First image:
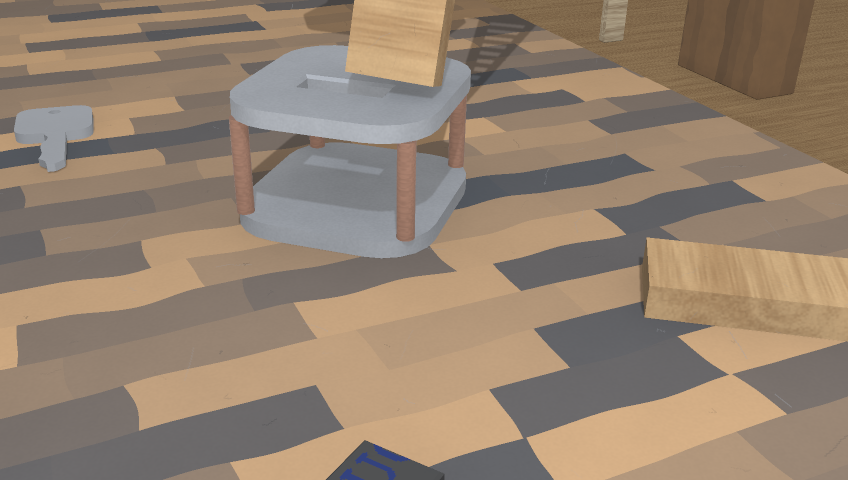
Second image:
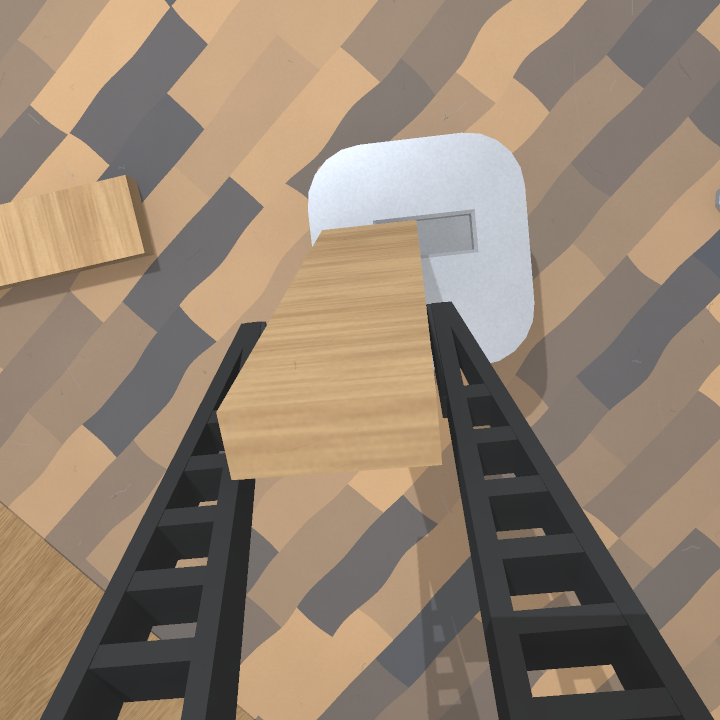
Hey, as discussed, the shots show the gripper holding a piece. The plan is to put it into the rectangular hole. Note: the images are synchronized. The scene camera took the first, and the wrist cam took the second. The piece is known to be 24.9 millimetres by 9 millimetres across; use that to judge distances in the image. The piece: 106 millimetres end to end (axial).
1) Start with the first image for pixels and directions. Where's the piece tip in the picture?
[393, 78]
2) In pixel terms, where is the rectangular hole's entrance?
[342, 85]
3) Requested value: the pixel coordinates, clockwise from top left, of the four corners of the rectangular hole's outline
[293, 85], [307, 75], [392, 85], [380, 96]
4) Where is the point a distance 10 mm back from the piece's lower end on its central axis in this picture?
[398, 41]
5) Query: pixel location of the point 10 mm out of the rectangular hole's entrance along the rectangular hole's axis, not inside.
[342, 50]
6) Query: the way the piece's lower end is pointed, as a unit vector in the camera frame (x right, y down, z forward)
[-0.15, 0.96, 0.23]
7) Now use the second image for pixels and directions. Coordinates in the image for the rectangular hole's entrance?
[425, 236]
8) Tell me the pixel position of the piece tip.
[370, 241]
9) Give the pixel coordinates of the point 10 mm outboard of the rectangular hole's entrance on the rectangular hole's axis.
[428, 232]
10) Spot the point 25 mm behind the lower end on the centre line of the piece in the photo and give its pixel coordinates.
[366, 265]
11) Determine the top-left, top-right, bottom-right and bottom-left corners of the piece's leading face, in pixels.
[322, 230], [416, 219], [419, 253], [326, 263]
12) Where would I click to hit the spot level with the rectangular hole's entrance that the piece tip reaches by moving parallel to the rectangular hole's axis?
[371, 243]
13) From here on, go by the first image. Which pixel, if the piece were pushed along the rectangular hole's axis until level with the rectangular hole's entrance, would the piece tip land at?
[393, 91]
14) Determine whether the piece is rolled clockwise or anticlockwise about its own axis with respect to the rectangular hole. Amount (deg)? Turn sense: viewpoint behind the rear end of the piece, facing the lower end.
0°
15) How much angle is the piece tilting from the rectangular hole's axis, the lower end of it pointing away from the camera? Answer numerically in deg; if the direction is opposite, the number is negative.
-14
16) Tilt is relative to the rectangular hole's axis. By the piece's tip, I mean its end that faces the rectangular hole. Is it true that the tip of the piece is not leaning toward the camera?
No
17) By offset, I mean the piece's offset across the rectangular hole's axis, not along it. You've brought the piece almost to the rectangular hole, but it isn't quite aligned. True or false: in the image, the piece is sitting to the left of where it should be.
False
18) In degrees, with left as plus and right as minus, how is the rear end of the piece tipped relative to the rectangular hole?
-8°
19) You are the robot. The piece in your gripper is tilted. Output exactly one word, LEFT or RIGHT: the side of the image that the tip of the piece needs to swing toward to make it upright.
RIGHT
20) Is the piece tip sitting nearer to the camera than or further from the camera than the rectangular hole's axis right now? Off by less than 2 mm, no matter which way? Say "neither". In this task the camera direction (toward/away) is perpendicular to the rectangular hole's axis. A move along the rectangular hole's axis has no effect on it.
Nearer
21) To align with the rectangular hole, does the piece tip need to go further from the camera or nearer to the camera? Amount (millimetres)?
5.0 mm further
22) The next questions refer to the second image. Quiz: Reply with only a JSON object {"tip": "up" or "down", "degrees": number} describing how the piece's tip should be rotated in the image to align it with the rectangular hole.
{"tip": "down", "degrees": 16}
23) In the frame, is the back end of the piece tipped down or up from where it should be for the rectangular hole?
down
